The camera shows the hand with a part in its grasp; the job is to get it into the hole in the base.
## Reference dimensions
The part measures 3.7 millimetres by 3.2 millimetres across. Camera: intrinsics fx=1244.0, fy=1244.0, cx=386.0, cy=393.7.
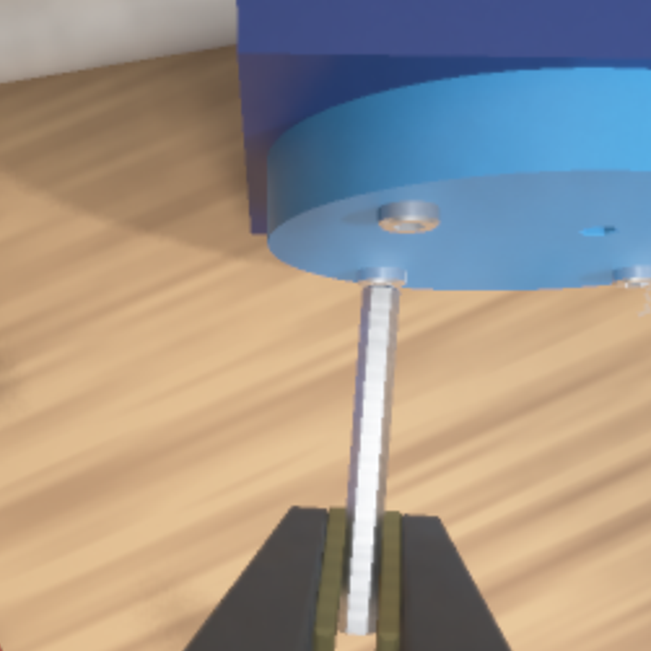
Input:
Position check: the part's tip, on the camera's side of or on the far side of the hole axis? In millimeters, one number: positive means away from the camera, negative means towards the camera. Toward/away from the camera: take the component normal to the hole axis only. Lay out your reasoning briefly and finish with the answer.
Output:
Tip at [381, 287], hole at [599, 231]
Gap along the axis ≈ 9.9 mm
Pushed straight in, it lands at [379, 187]
Its miss has a component of 53.3 px towards the camera
Scale that way ≈ 2.25 px/mm
Offset = 53.3 / 2.25 = 23.7 mm
Final answer: -23.7
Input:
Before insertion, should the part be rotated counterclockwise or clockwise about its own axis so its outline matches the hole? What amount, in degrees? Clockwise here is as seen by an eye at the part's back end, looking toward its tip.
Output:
Unclear from this view: probably between 18 deg clockwise and 15 deg counterclockwise. I'd look again from closer, or from another side.
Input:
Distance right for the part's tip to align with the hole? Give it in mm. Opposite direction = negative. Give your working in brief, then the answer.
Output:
Tip at [381, 287], hole at [599, 231]
Gap along the axis ≈ 9.9 mm
Pushed straight in, it lands at [379, 187]
Its miss has a component of 216.9 px left
Scale that way ≈ 9.52 px/mm
Offset = 216.9 / 9.52 = 22.8 mm
Final answer: +22.8
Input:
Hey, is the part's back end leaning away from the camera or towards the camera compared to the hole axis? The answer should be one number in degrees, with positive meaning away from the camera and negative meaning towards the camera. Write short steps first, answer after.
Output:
If it were straight, the part would be seen about 80° from end-on
It's seen about 79° from end-on
Its back end leans 80 - 79 = 1° towards the camera, so its tip points away from the camera
Final answer: -1
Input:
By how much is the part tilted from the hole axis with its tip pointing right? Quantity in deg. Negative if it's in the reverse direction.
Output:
+5
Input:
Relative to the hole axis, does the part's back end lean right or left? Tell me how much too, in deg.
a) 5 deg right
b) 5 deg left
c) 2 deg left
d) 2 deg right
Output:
b
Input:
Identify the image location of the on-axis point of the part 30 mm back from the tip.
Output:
[358, 602]
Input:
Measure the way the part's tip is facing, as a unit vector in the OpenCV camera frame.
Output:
[0.07, -0.99, 0.11]
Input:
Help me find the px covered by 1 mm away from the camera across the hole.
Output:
2.0
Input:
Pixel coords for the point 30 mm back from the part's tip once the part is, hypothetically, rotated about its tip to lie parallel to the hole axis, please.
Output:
[388, 603]
